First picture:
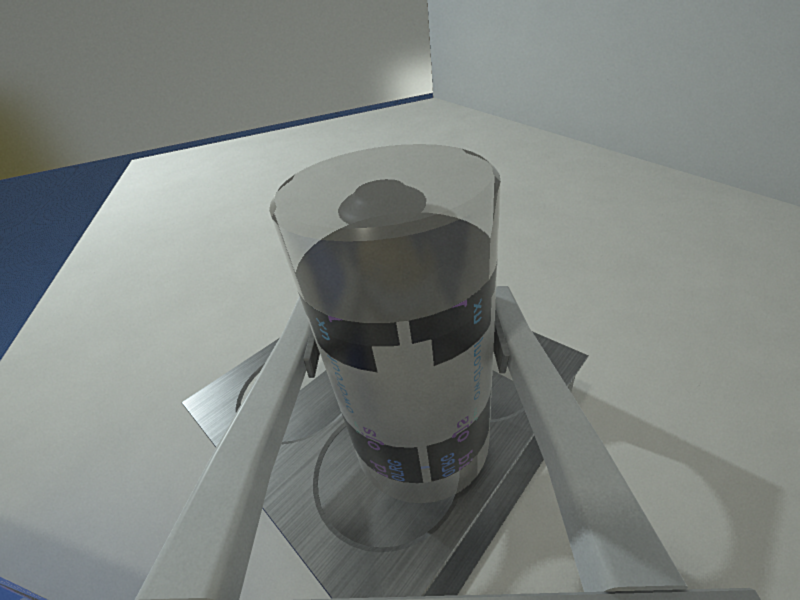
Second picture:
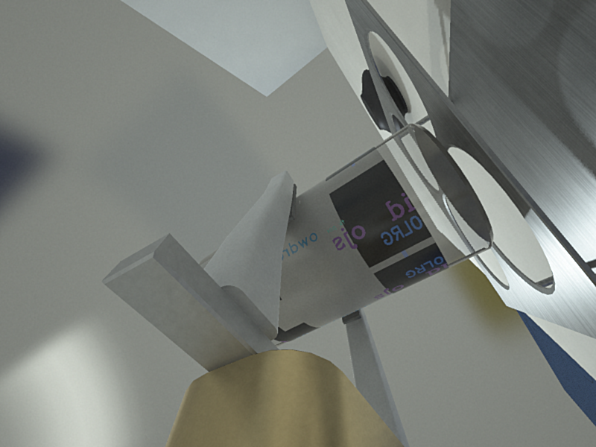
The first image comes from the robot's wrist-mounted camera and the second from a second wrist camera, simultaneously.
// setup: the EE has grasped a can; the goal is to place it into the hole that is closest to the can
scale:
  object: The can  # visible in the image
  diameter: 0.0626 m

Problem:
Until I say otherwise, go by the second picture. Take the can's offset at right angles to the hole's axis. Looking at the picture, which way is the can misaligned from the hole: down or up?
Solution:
Up

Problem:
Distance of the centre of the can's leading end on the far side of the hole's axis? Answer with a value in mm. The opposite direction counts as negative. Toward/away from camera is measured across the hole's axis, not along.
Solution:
-1.7

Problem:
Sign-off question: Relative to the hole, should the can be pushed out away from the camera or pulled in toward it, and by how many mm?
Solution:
Out away from the camera, 1.7 mm

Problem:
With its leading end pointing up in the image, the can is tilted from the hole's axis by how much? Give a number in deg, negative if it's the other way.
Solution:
0.0
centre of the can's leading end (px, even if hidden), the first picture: [422, 437]
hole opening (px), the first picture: [387, 466]
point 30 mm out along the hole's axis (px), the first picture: [377, 429]
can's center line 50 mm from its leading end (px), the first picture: [411, 366]
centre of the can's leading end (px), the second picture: [450, 183]
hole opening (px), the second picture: [488, 216]
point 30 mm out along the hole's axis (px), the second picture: [421, 249]
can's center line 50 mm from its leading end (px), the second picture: [350, 238]
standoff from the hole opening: 5.7 mm
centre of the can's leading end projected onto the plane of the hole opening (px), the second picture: [462, 176]
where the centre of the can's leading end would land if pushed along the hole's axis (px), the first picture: [423, 443]
